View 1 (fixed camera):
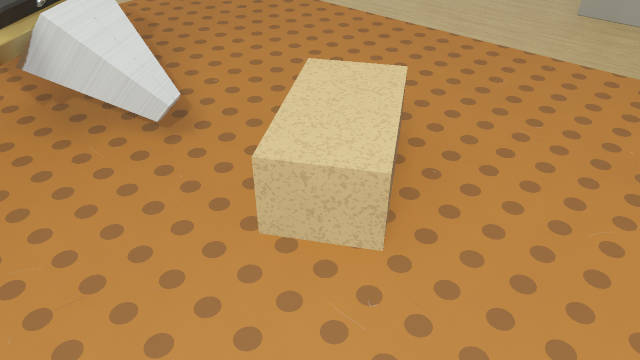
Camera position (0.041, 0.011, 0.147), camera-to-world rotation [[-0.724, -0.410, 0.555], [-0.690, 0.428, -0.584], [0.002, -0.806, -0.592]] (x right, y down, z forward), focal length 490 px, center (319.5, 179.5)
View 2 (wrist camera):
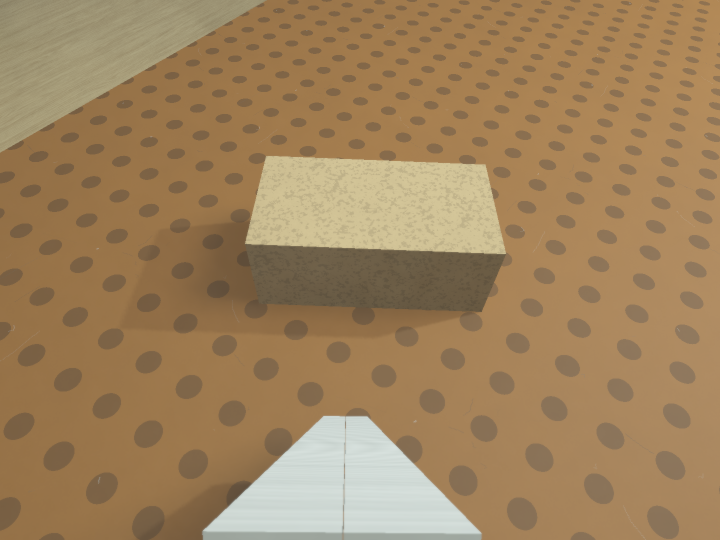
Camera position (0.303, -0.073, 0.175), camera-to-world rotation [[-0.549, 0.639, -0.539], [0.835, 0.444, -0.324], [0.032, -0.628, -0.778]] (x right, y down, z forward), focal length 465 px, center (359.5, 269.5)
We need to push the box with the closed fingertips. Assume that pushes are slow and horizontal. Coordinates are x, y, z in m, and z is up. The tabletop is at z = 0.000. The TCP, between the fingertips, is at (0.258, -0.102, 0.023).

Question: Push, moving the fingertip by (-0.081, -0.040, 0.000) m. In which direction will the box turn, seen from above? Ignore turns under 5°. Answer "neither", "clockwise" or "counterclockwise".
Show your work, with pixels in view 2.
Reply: The push goes from (345, 433) to (372, 234).
In view 2, it goes mostly up.
The center of mass is at (373, 233). Projected to the push's height, it's at (373, 228).
The push's line passes through the center of mass.
Pushing up, through the center of mass, slides it with almost no turn.
Answer: neither

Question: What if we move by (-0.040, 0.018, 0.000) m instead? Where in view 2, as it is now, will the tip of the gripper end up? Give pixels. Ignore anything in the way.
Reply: (448, 369)

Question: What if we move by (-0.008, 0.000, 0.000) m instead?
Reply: (358, 413)

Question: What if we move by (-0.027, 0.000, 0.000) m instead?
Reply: (387, 371)

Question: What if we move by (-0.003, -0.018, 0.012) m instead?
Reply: (304, 382)

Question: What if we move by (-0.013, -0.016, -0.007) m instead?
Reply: (330, 385)
